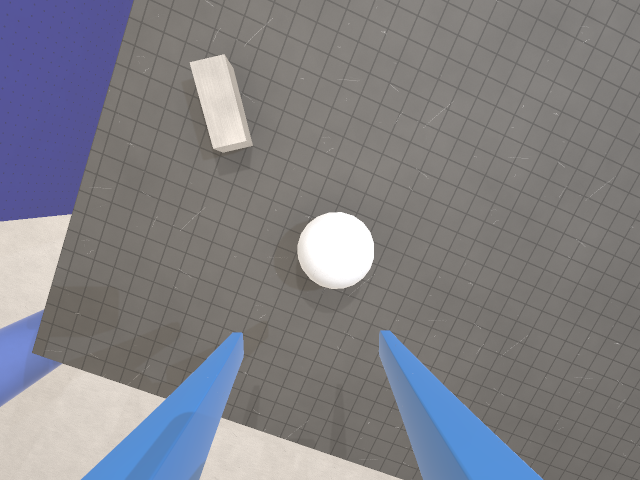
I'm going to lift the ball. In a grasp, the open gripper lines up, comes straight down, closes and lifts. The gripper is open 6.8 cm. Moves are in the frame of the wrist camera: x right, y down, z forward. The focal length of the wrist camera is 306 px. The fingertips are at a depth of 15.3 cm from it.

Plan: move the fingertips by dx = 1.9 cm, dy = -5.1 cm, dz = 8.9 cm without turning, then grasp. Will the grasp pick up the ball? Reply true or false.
true

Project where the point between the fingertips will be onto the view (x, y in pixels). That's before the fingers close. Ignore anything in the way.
[338, 240]
